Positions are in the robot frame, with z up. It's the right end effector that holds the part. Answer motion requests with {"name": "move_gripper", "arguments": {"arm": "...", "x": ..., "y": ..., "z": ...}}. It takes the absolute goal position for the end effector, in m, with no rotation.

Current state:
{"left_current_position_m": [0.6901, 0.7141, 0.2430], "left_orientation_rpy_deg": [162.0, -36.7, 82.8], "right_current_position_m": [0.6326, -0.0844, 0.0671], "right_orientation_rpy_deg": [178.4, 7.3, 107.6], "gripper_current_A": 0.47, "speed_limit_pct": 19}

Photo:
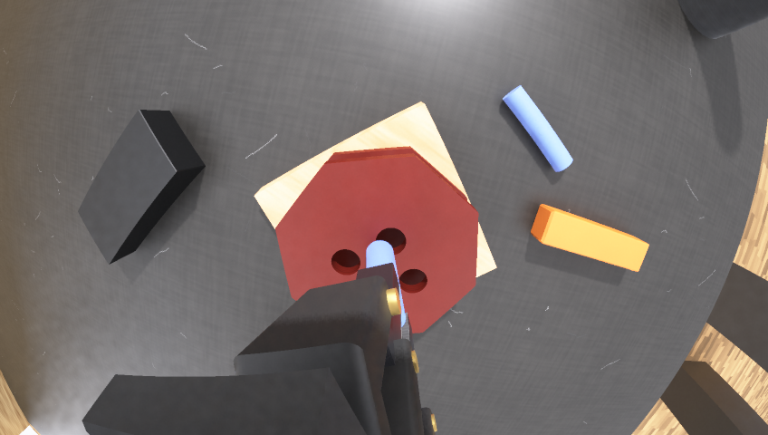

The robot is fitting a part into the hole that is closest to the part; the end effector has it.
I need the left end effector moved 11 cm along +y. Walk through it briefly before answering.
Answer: Now at [0.6901, 0.7141, 0.2430]
Move by [0.0000, 0.1100, 0.0000]
x: 0.6901 + 0.0000 = 0.6901
y: 0.7141 + 0.1100 = 0.8241
z: 0.2430 + 0.0000 = 0.2430
Final answer: {"name": "move_gripper", "arguments": {"arm": "left", "x": 0.6901, "y": 0.8241, "z": 0.2430}}
